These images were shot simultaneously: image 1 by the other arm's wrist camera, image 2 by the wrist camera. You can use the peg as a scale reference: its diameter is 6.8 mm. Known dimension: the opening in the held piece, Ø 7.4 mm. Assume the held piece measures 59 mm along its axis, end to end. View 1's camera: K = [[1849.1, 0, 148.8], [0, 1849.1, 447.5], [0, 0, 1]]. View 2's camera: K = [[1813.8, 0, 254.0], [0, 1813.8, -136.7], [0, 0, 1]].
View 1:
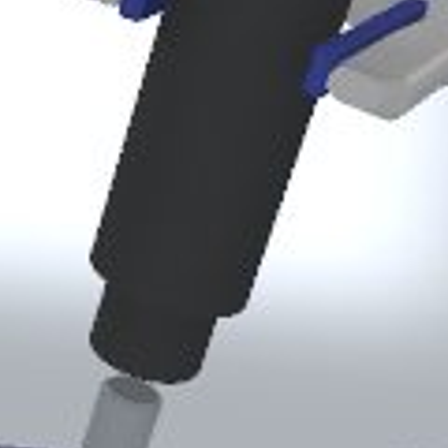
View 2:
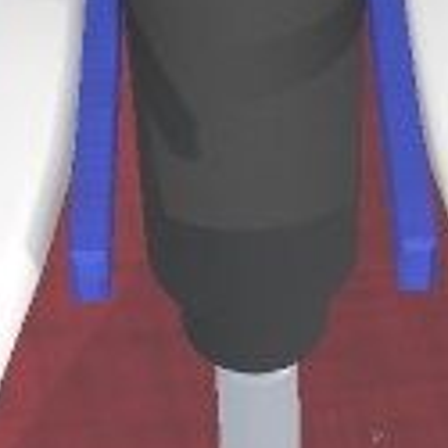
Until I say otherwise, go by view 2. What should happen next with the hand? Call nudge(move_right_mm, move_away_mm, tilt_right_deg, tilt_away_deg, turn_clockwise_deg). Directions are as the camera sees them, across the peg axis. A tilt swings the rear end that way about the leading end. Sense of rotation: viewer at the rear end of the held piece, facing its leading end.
nudge(0.0, 0.0, 0, 0, 0)
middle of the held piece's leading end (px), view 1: (144, 355)
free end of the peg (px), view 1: (133, 389)
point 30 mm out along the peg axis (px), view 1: (217, 127)
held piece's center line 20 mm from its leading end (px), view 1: (200, 181)
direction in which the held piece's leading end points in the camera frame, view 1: [-0.28, 0.84, 0.47]
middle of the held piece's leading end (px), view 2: (255, 314)
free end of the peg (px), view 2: (256, 347)
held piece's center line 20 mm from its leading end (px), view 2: (249, 142)
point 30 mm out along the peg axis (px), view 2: (247, 86)
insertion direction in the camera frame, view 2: [0.02, 0.79, 0.61]
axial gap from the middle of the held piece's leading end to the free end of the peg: 4.1 mm
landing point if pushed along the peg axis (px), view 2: (256, 347)
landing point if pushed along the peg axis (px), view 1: (133, 389)
